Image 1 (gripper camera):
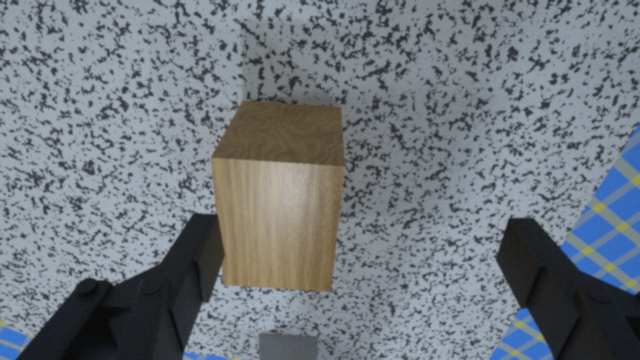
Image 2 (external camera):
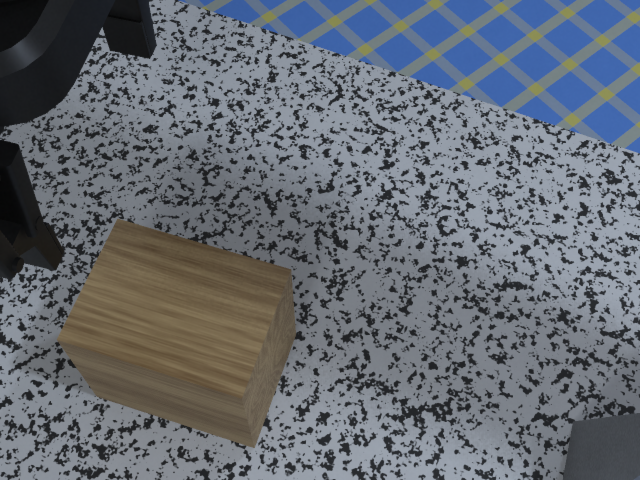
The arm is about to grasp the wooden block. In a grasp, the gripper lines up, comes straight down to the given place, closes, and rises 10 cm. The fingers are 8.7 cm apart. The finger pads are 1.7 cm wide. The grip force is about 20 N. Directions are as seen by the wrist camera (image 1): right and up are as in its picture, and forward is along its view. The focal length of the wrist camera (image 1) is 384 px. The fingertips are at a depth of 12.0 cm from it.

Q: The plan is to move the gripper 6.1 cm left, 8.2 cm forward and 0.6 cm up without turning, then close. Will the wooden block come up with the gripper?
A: No

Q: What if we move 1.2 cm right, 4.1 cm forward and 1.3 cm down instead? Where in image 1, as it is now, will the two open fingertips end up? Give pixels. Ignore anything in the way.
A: (275, 251) and (484, 254)

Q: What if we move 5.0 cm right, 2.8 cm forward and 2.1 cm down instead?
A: (368, 279) and (596, 283)
